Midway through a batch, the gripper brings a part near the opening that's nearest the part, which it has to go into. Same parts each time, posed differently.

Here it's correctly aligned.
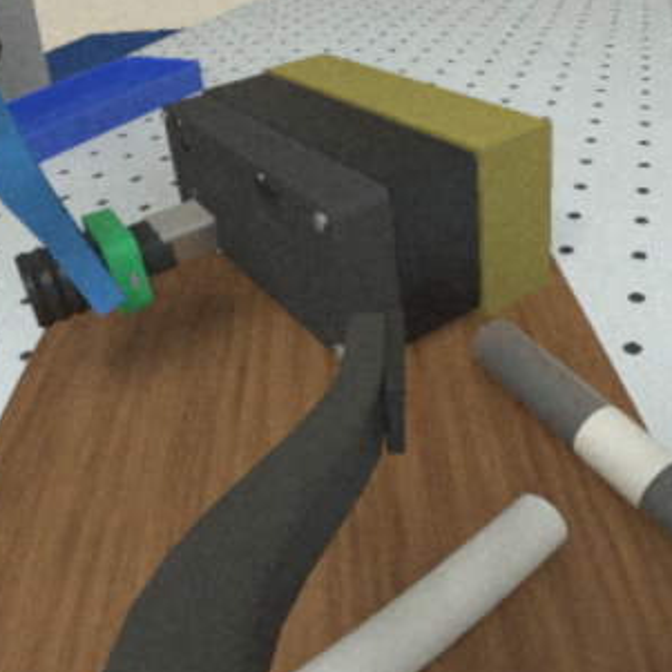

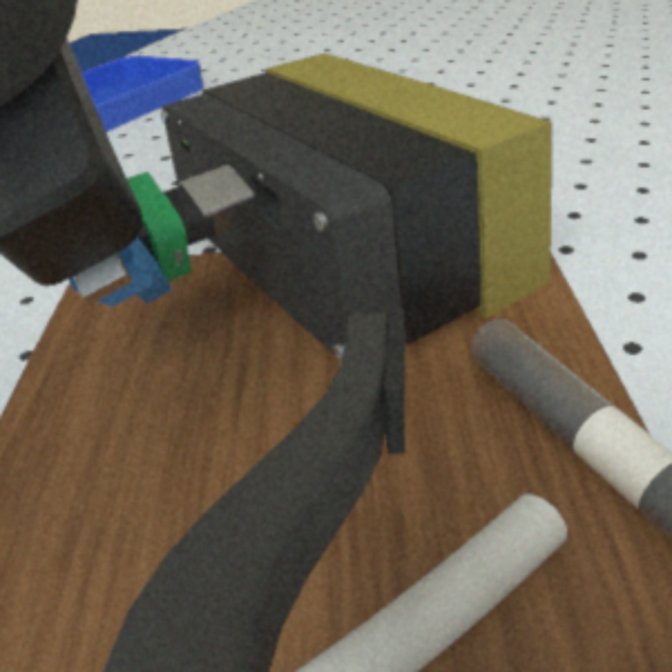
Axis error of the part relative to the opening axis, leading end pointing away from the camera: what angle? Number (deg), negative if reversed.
-1

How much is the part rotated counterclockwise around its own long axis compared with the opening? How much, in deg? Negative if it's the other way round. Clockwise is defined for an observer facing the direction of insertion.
-15

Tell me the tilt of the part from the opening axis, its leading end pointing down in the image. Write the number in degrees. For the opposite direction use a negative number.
-1
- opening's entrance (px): (266, 203)

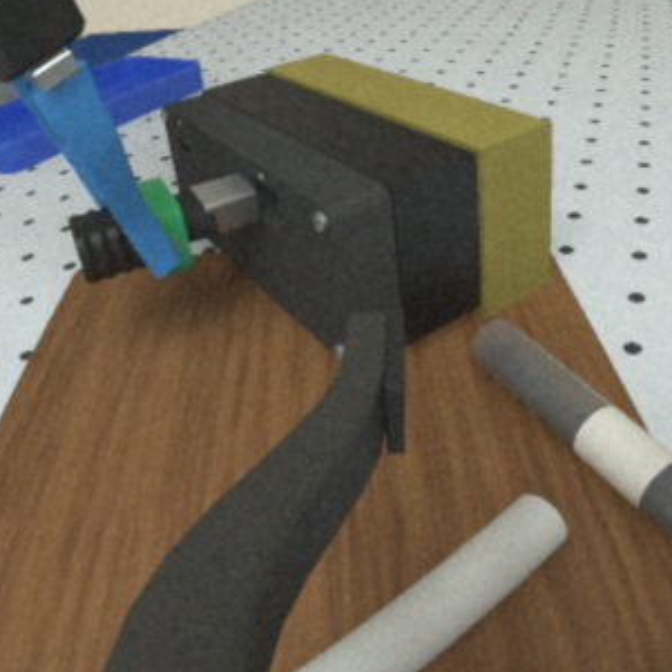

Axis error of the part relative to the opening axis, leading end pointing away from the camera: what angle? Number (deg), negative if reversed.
-5

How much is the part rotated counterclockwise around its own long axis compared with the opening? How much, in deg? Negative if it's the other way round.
0

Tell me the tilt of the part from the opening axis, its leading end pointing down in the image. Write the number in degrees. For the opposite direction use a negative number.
3
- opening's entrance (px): (266, 203)

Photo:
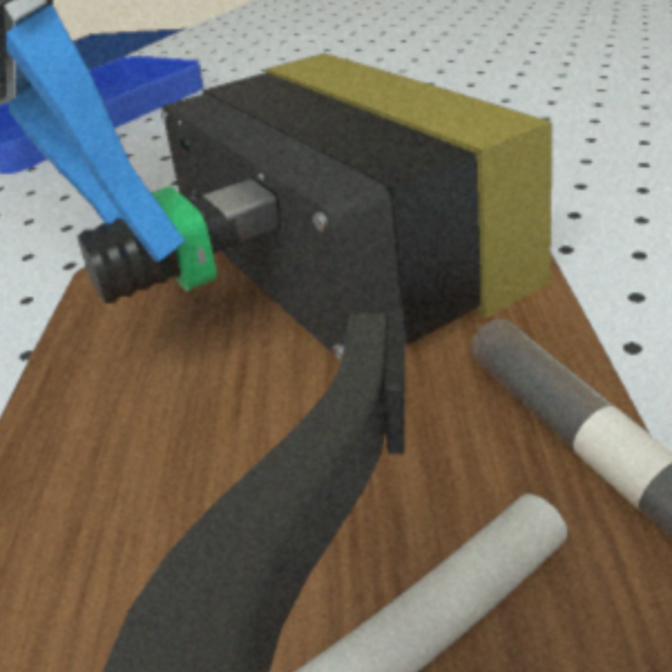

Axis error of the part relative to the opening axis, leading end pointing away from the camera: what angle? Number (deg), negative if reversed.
0

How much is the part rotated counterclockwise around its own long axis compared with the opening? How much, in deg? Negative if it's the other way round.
-1

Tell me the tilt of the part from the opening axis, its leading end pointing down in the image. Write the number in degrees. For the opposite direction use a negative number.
0
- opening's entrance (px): (266, 203)

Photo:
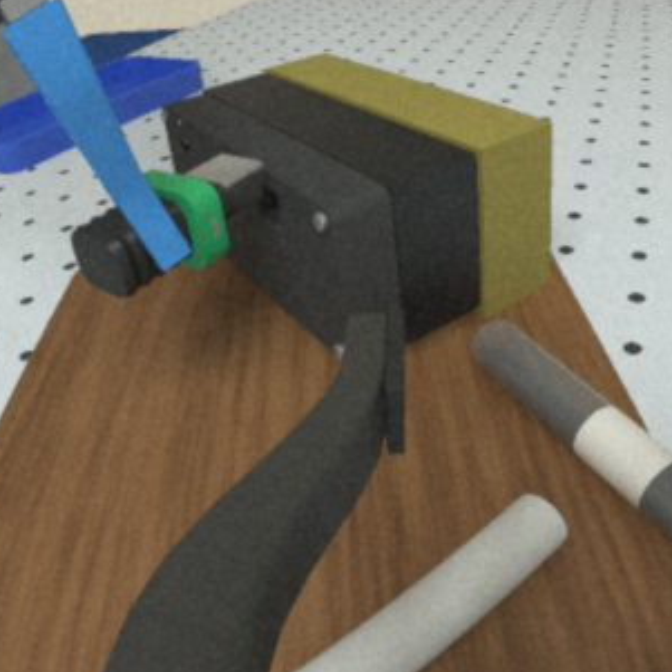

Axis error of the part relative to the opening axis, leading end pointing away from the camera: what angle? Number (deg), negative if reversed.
20

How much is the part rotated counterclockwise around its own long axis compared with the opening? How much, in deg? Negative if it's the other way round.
0

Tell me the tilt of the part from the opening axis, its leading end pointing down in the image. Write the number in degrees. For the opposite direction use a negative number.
-10
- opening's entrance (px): (266, 203)

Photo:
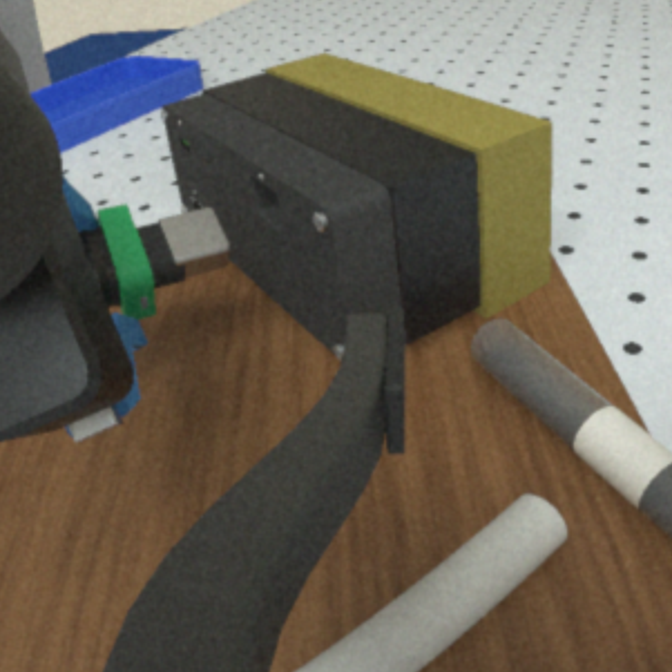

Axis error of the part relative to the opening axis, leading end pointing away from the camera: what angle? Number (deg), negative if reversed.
-2

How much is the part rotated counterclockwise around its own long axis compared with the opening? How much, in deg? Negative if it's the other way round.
-24

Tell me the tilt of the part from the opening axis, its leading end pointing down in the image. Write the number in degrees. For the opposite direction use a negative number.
6
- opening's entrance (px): (266, 203)

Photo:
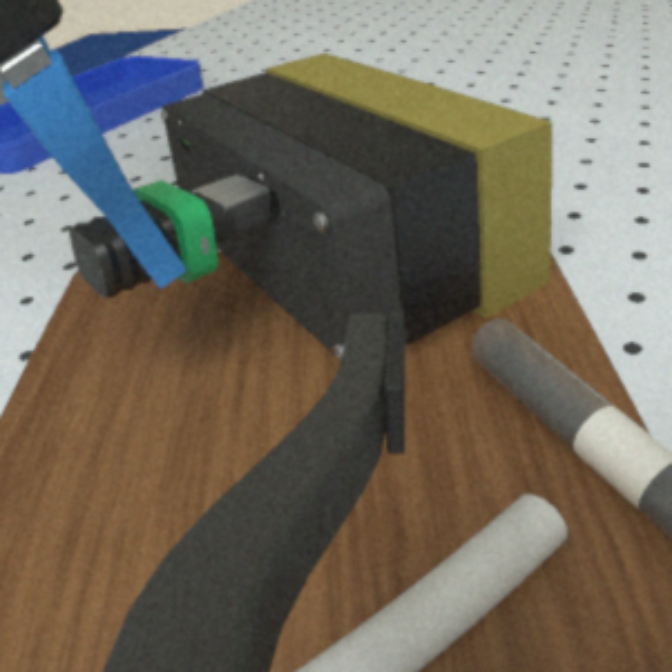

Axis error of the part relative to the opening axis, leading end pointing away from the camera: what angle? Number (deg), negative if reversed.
11

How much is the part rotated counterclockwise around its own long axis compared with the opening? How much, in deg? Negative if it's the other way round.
0
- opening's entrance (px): (266, 203)

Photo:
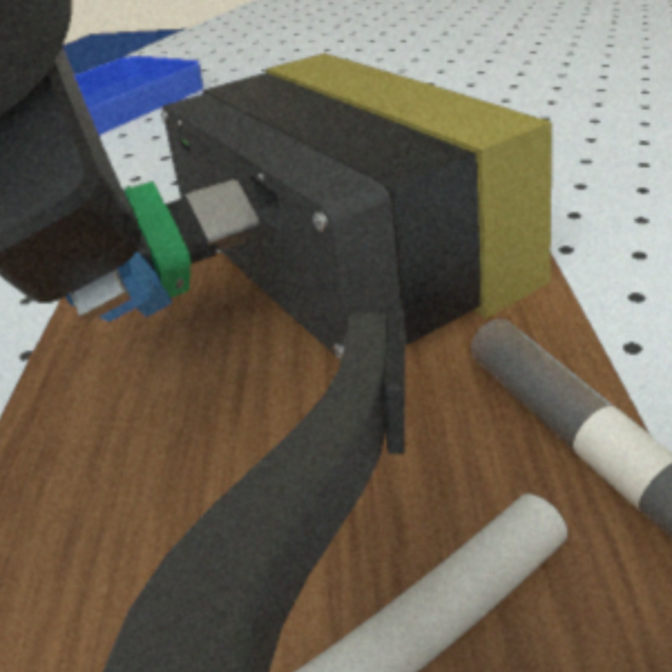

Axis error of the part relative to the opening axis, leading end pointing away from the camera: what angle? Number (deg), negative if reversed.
0

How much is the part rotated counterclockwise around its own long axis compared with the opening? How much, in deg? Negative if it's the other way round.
-33

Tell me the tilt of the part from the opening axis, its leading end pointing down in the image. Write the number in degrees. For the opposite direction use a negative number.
2
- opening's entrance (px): (266, 203)
